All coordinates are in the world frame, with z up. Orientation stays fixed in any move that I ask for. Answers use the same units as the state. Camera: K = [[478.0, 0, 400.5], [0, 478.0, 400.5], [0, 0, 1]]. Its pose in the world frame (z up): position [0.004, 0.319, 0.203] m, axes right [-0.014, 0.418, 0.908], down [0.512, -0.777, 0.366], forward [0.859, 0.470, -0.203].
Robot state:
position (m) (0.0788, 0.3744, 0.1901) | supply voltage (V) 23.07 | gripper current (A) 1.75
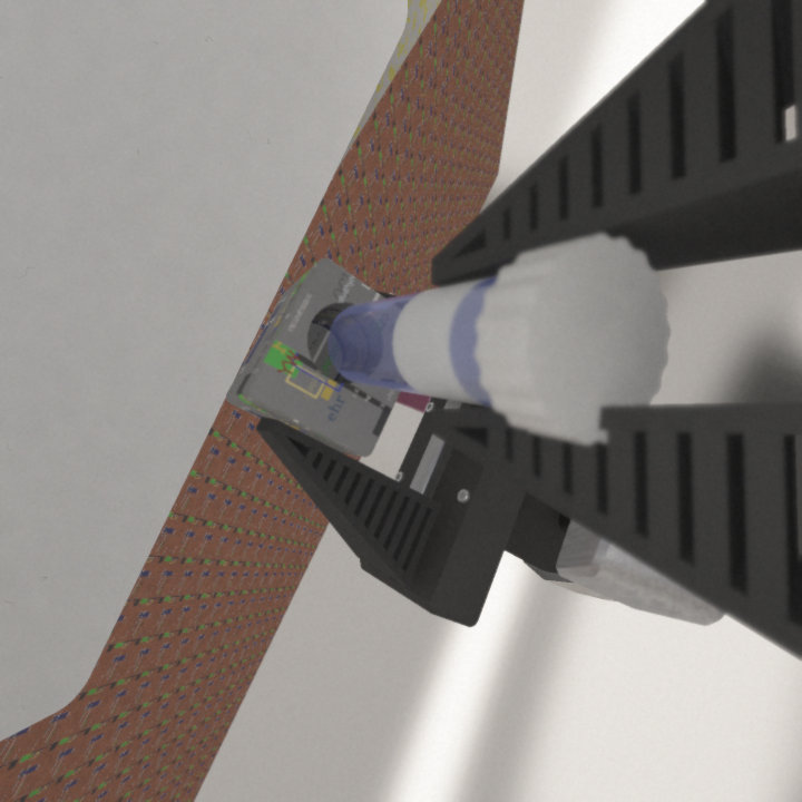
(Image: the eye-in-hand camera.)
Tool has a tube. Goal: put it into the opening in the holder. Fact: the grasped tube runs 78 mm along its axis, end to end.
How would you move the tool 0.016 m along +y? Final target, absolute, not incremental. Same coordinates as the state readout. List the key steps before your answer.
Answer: Now at (0.0788, 0.3744, 0.1901)
Move by (0.0000, 0.0160, 0.0000)
x: 0.0788 + 0.0000 = 0.0788
y: 0.3744 + 0.0160 = 0.3904
z: 0.1901 + 0.0000 = 0.1901
So: (0.0788, 0.3904, 0.1901)
